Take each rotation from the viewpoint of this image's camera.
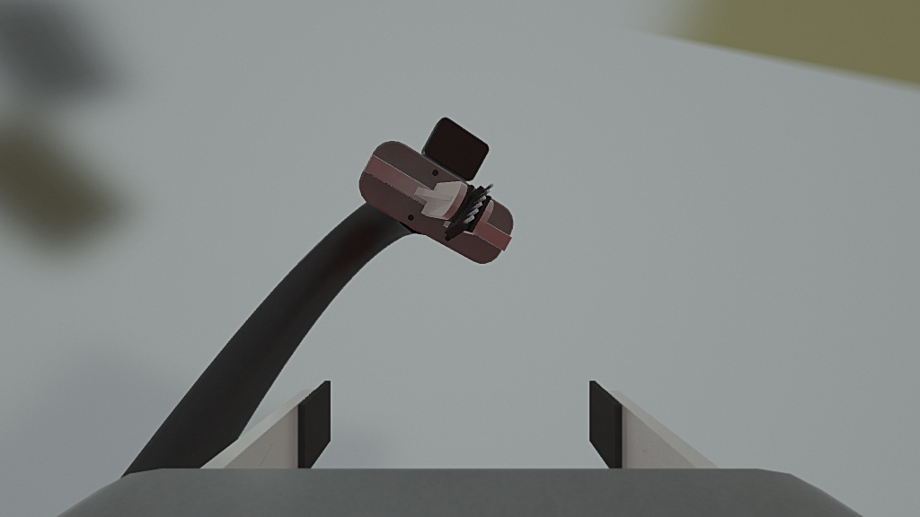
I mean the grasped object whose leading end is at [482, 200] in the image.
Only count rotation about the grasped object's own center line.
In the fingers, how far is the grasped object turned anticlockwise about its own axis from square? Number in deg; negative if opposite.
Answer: -9.4
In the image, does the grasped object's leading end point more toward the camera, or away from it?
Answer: toward
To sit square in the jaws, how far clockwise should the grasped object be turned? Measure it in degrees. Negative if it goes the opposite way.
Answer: -9.4
